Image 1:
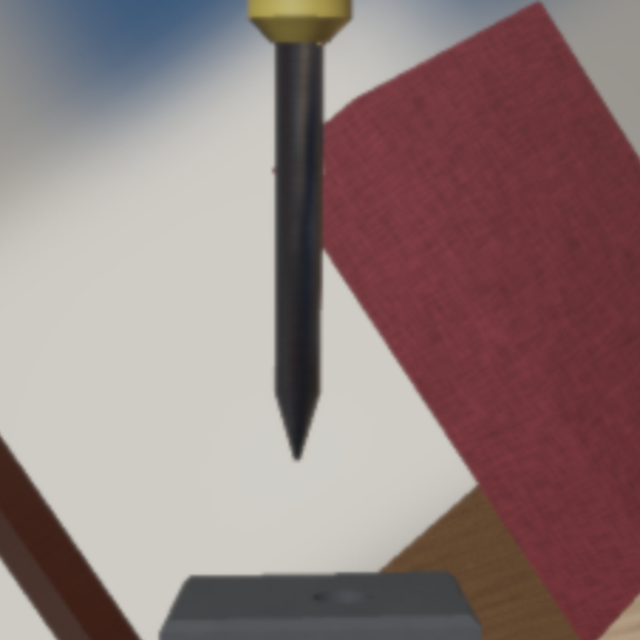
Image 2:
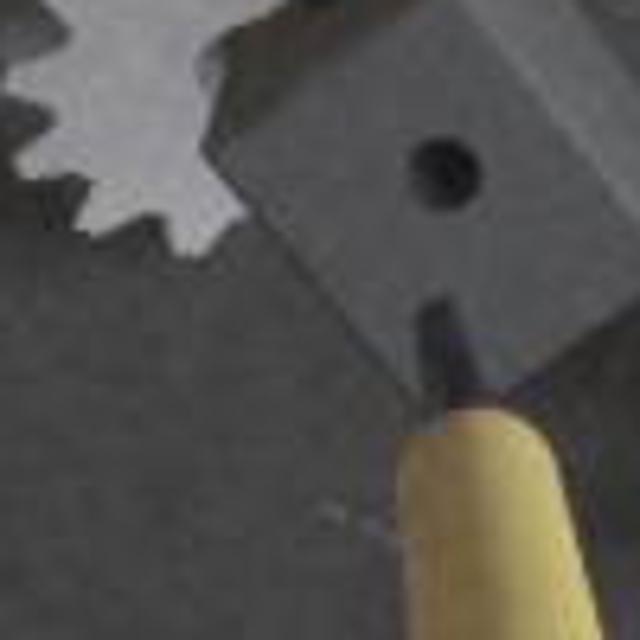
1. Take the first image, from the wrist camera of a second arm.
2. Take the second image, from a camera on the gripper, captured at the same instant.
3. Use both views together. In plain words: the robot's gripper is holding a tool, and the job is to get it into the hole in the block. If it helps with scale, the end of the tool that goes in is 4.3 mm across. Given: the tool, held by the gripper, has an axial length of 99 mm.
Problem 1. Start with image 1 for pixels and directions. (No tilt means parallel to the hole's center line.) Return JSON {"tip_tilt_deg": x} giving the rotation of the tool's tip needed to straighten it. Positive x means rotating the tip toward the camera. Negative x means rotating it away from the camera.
{"tip_tilt_deg": 8}

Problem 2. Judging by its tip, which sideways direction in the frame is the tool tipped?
Left

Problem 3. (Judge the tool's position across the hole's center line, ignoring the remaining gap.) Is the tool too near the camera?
No

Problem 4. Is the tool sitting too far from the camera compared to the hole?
Yes
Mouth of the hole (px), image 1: (343, 596)
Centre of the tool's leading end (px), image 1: (297, 460)
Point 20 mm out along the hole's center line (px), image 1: (339, 378)
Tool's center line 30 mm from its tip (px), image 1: (299, 127)
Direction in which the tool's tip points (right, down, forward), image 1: [-0.01, 0.97, 0.24]
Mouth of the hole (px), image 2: (442, 175)
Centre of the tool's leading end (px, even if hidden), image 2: (441, 301)
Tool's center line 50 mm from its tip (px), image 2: (489, 553)
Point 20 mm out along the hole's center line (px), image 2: (430, 276)
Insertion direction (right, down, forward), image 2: [-0.01, -0.31, 0.95]
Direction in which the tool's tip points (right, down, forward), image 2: [-0.10, -0.21, 0.97]
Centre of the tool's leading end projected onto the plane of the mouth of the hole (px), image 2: (447, 238)
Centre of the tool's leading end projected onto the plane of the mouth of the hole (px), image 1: (300, 592)
